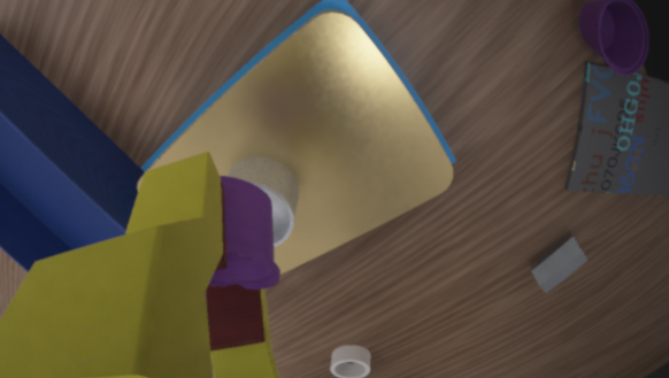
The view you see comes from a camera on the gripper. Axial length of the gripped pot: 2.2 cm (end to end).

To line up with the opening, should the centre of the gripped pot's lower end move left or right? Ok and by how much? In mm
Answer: Right, 9.3 mm
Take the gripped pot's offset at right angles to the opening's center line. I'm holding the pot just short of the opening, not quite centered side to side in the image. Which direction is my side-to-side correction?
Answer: Rightward.
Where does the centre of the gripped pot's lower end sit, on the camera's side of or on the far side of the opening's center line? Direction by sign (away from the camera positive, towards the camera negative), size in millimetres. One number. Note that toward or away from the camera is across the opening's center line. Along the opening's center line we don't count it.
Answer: -23.6
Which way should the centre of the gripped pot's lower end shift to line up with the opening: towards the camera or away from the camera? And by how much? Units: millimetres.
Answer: Away, 23.6 mm
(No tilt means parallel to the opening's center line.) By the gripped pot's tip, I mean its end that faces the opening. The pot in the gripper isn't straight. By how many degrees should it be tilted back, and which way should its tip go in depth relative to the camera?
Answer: 25°, tip away from the camera
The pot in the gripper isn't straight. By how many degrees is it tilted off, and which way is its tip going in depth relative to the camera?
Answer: 25°, tip toward the camera
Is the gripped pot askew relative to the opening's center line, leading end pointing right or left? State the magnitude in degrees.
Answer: Left, 9°
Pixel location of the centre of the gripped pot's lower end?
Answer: (229, 199)
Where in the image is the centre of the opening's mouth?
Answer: (251, 218)
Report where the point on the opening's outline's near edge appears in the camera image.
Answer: (264, 188)
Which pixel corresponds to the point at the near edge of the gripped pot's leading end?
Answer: (238, 178)
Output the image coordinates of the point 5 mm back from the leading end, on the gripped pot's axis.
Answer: (225, 214)
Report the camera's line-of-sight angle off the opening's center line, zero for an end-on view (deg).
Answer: 39°
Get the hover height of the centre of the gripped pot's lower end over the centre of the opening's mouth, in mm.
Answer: 25.1 mm
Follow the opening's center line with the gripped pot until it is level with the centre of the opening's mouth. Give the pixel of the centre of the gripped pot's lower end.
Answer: (247, 159)
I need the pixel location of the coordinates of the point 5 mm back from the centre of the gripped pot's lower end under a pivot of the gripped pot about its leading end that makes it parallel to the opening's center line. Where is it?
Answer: (224, 209)
